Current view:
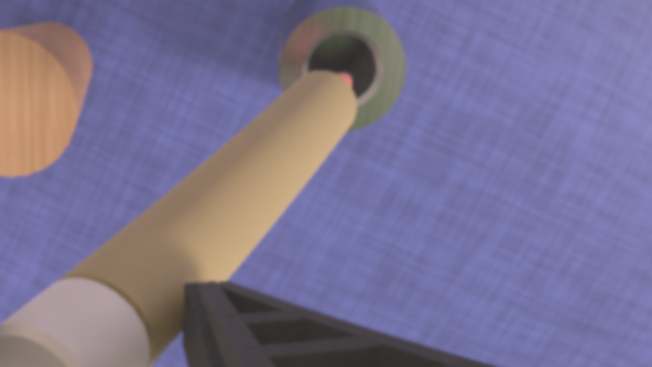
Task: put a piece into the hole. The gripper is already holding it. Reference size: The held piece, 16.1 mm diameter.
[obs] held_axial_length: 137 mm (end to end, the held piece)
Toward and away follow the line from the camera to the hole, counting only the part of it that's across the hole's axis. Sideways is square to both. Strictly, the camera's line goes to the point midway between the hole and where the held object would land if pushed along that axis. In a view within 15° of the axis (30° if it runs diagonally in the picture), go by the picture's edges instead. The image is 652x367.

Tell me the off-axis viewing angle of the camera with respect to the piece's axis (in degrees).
20.6
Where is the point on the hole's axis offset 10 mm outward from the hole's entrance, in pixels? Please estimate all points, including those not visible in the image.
(345, 80)
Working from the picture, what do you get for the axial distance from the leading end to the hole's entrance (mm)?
5.0
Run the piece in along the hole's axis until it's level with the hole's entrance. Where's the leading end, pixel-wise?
(347, 70)
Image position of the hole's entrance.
(342, 70)
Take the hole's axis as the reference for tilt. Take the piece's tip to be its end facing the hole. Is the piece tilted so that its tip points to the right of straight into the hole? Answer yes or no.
yes
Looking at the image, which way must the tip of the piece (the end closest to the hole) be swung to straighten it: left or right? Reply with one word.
left
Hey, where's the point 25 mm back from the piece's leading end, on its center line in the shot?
(322, 104)
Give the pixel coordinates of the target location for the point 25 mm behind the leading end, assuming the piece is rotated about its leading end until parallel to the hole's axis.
(357, 104)
